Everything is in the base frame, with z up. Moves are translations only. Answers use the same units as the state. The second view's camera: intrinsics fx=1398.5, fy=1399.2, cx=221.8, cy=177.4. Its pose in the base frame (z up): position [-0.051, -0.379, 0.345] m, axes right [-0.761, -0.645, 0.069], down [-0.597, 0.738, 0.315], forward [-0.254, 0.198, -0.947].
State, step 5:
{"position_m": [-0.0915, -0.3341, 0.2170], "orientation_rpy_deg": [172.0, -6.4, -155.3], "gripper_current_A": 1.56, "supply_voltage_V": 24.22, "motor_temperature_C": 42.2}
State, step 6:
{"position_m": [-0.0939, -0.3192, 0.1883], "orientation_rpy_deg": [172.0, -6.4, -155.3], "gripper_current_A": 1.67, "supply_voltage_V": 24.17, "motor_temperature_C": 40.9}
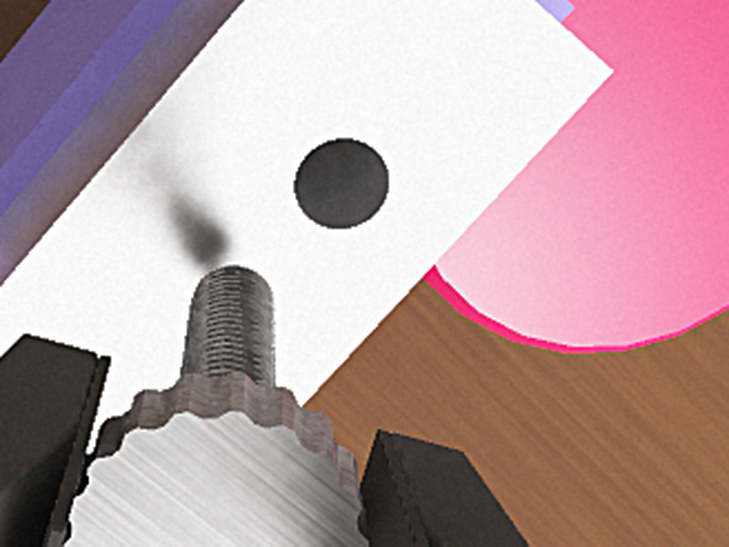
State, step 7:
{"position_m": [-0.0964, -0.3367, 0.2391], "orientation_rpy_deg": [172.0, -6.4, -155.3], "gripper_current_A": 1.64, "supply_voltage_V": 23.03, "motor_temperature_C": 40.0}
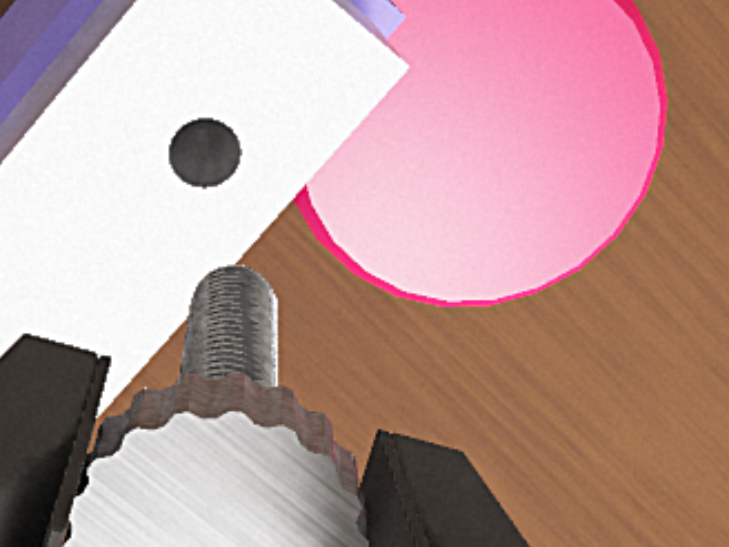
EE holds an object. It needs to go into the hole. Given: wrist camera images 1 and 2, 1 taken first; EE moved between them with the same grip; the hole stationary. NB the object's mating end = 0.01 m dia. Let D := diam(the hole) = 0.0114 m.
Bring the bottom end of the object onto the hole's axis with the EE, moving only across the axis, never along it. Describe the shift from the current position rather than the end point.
[0.0000, 0.0000, 0.0000]

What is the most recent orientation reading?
[172.0, -6.4, -155.3]
